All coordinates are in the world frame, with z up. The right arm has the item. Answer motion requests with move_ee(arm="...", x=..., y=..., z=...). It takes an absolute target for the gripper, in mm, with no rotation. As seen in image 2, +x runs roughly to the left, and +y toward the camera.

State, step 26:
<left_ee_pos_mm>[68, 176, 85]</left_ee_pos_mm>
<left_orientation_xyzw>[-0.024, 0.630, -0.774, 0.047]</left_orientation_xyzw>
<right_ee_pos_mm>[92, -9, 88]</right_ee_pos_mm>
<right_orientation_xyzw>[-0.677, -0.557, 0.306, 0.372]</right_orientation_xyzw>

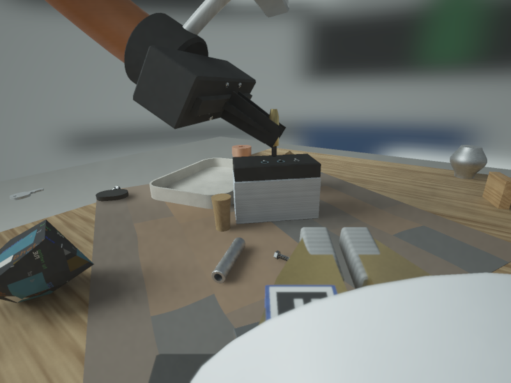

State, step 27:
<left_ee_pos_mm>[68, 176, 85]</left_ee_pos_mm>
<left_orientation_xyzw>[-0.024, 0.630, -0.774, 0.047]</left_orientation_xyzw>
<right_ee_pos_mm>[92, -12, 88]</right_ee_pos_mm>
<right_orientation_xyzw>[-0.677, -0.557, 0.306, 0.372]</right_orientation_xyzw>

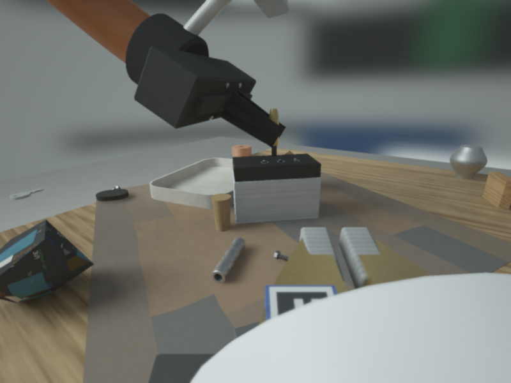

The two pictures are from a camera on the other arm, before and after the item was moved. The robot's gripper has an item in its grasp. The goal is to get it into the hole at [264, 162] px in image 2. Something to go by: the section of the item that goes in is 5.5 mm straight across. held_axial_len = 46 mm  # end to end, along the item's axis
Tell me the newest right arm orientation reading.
[-0.677, -0.557, 0.306, 0.372]
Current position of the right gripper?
[92, -12, 88]
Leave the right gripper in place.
move_ee(arm="right", x=92, y=-12, z=88)
